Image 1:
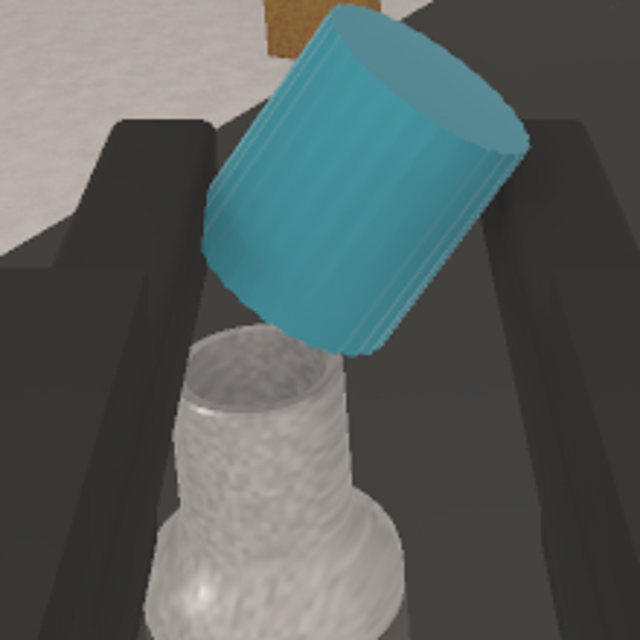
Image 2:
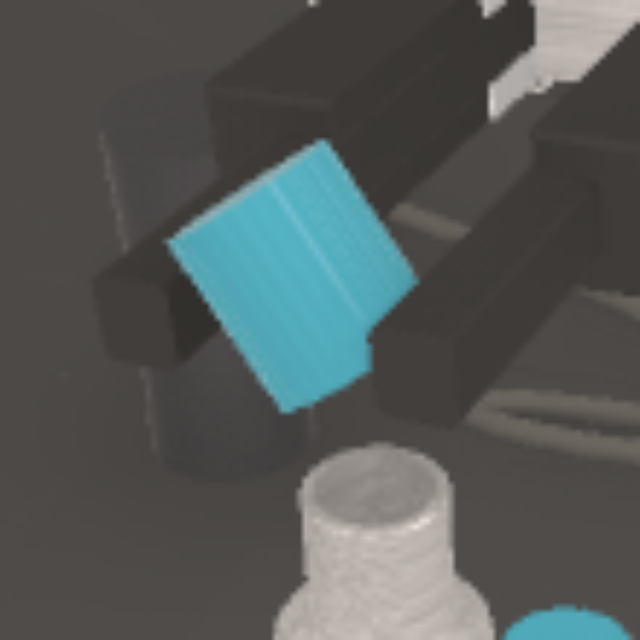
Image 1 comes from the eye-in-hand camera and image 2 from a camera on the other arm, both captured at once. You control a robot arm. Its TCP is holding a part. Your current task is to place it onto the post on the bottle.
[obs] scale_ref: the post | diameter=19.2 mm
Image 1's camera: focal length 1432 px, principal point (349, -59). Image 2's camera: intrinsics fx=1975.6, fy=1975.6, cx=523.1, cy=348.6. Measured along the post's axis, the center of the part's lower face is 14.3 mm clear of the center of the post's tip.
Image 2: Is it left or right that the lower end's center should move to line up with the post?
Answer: right

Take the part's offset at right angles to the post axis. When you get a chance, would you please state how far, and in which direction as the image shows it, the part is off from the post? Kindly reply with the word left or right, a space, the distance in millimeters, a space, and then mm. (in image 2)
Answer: left 1.1 mm

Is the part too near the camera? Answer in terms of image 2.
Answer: No

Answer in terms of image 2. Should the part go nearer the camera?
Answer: Yes

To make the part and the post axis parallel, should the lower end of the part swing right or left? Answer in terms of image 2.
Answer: left

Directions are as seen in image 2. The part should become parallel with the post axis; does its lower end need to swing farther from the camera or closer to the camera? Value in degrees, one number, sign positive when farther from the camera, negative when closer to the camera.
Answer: 23

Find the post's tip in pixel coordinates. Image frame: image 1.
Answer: (255, 366)

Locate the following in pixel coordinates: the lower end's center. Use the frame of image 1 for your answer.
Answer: (290, 271)

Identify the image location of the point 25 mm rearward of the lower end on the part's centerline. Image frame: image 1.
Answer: (428, 80)

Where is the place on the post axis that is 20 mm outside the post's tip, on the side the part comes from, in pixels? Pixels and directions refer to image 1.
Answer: (240, 195)

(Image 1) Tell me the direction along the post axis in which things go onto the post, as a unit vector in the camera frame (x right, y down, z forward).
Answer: [0.06, 0.97, 0.24]

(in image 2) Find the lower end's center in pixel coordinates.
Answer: (358, 359)

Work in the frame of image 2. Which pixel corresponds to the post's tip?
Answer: (375, 488)

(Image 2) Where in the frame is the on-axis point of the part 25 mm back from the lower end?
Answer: (248, 194)

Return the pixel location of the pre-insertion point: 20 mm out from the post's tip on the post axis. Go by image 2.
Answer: (367, 356)

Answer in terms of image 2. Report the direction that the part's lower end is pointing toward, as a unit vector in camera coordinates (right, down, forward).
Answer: [0.53, 0.82, 0.19]

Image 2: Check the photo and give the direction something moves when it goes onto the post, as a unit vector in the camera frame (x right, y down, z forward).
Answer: [0.01, 0.84, 0.54]

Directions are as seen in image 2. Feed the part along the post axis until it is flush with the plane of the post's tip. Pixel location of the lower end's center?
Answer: (364, 450)

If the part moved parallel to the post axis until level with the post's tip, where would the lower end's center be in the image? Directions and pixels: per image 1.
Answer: (300, 397)

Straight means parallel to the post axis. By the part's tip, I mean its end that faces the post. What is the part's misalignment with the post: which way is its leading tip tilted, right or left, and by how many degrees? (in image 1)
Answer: Left, 36 degrees

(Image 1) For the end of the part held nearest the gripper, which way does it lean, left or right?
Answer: right
